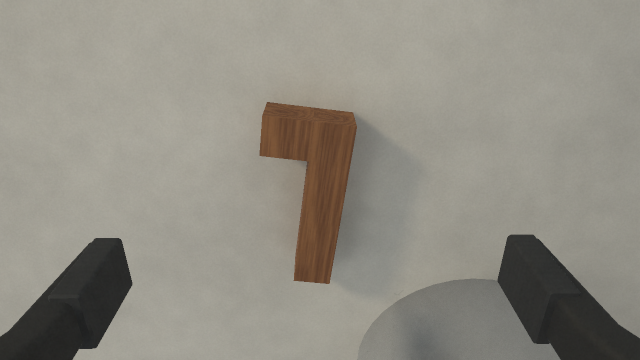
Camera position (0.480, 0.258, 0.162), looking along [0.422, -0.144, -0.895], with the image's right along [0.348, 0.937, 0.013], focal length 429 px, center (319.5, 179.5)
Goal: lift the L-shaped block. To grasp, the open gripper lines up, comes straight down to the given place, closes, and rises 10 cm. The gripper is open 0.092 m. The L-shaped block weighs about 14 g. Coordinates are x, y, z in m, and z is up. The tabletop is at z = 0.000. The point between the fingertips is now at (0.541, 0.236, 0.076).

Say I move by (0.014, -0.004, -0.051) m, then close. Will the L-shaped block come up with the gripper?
No.
